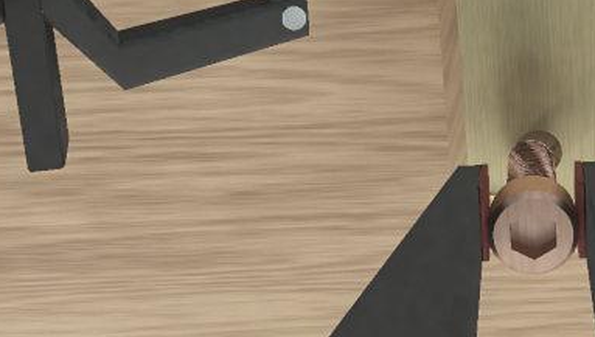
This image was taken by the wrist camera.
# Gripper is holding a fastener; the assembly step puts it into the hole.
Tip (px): (530, 160)
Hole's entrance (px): (538, 153)
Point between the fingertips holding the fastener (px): (532, 197)
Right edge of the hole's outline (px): (562, 152)
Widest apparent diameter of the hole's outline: 48 px
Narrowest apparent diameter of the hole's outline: 45 px
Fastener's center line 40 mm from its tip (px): (533, 222)
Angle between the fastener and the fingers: 0°
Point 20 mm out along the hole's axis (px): (539, 179)
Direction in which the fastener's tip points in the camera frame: [0.01, -0.28, 0.96]
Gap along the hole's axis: 3.3 mm
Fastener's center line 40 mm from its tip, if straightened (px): (533, 222)
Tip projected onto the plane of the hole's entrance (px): (530, 156)
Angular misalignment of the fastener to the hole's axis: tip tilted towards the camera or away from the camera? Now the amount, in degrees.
0°
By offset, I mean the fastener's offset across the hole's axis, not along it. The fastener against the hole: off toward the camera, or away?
away
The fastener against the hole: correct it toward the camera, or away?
toward the camera
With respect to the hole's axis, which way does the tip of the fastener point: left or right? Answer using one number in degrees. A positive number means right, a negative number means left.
0
